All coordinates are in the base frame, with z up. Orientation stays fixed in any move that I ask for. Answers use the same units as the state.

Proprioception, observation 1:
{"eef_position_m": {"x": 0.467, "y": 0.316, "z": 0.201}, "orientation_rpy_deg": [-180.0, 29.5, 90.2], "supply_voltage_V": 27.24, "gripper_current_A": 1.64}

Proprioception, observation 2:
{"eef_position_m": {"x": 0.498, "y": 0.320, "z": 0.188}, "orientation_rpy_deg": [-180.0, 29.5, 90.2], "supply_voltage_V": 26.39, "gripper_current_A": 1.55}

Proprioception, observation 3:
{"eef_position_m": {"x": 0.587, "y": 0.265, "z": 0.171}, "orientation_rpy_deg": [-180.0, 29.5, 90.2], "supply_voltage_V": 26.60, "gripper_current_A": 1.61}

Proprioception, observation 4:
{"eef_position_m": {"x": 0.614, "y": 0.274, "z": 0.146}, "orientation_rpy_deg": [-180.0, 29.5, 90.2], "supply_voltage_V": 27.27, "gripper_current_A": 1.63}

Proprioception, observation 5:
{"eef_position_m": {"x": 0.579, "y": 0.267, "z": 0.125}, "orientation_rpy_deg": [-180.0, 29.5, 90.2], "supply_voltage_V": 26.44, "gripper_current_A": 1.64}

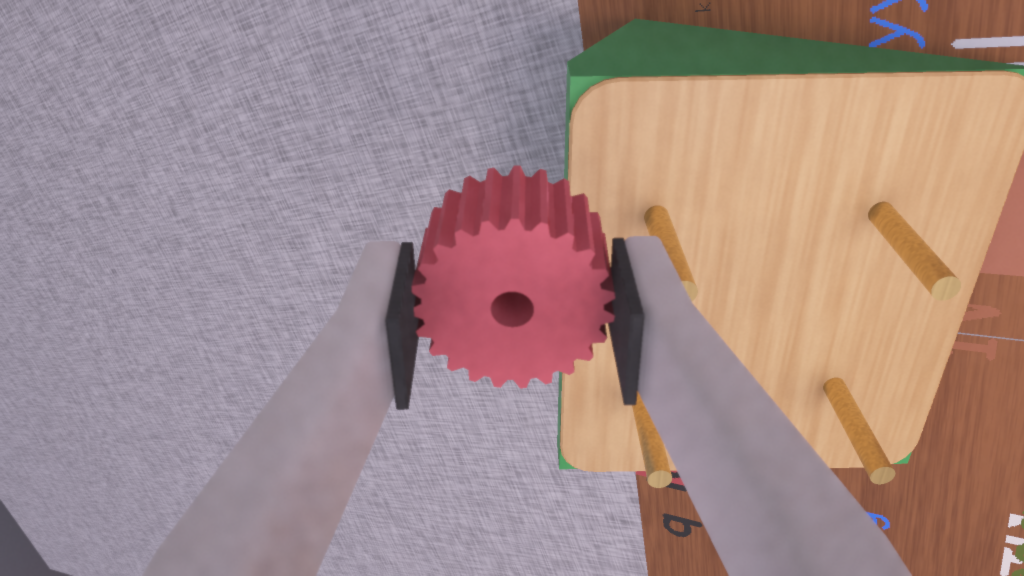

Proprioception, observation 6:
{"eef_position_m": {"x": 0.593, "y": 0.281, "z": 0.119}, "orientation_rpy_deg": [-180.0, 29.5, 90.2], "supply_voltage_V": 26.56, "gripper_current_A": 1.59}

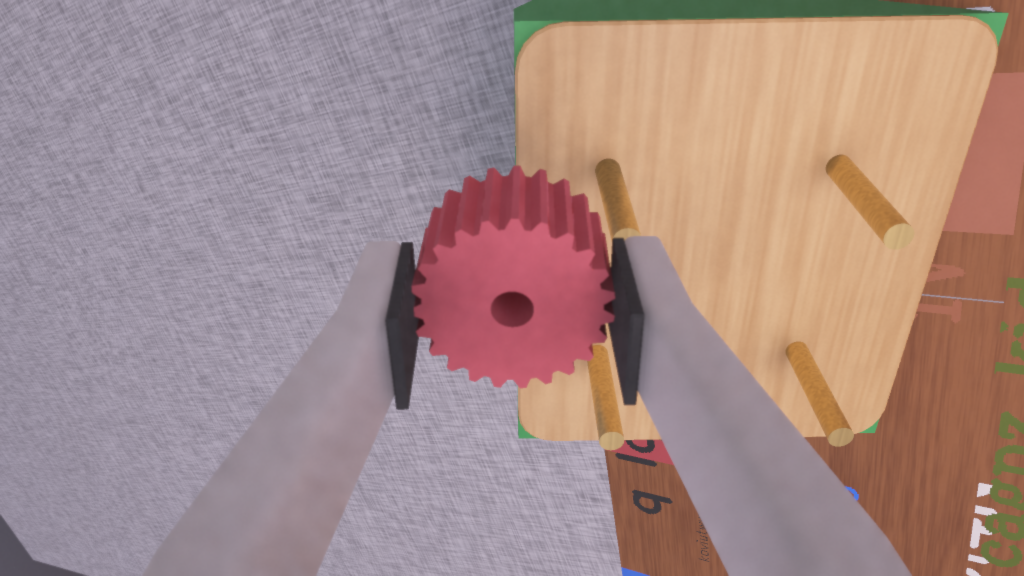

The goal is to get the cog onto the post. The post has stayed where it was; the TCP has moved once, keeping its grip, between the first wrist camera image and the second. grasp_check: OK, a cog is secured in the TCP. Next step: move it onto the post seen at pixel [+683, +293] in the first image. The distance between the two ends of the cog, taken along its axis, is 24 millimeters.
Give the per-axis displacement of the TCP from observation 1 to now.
{"x": 0.126, "y": -0.035, "z": -0.082}
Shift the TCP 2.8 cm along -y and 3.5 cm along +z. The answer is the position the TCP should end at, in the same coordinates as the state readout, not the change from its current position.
{"x": 0.593, "y": 0.253, "z": 0.154}
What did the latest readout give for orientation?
[-180.0, 29.5, 90.2]
